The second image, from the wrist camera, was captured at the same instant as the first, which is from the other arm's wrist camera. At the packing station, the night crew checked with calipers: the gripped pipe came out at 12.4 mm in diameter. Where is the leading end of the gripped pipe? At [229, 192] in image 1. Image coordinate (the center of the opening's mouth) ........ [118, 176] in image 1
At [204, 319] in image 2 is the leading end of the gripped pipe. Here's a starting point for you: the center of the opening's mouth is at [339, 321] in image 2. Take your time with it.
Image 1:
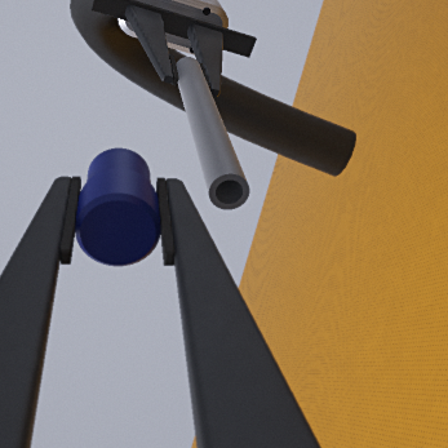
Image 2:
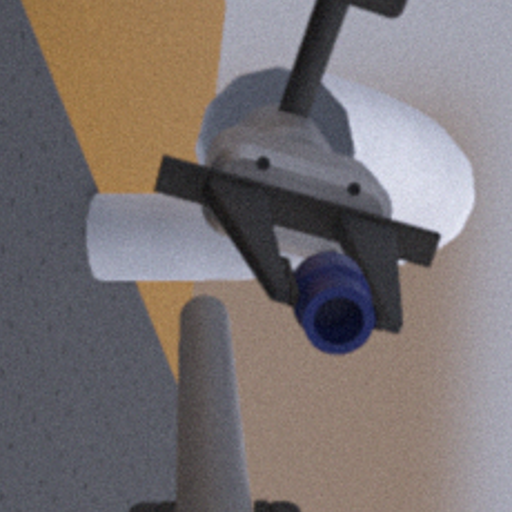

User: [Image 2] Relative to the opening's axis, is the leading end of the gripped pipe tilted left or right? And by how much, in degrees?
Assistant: left, 1 deg
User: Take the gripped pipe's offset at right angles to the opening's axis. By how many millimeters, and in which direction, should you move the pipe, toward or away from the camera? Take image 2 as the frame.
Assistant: 9.0 mm away from the camera
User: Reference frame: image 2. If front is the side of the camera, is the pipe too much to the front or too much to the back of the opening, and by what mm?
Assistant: Too much to the front, 9.0 mm.
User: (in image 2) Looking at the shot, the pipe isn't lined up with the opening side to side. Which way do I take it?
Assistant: Right
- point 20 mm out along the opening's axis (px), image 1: [119, 147]
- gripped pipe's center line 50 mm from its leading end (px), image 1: [207, 127]
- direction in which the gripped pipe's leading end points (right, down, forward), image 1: [0.01, 0.40, -0.92]
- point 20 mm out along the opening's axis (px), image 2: [348, 347]
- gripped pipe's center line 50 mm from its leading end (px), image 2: [207, 394]
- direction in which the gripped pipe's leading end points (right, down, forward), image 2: [-0.05, -0.39, 0.92]
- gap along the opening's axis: 4.7 mm
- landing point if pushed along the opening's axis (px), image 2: [204, 313]
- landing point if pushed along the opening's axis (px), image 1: [231, 199]
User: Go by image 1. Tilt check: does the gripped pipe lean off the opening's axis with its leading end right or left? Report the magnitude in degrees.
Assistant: right, 1 deg
